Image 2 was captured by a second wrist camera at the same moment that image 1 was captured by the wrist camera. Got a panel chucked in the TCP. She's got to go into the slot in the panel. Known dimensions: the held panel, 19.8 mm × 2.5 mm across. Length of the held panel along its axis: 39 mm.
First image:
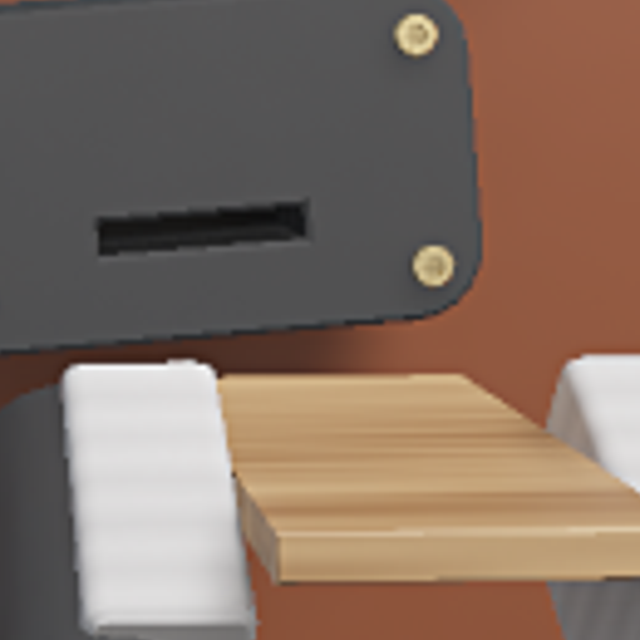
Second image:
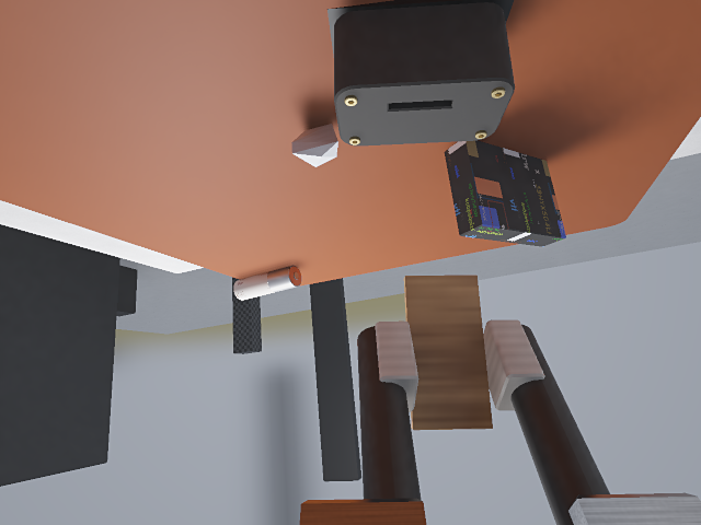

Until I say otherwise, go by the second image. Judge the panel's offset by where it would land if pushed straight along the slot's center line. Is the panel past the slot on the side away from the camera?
No
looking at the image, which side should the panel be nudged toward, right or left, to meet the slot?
left
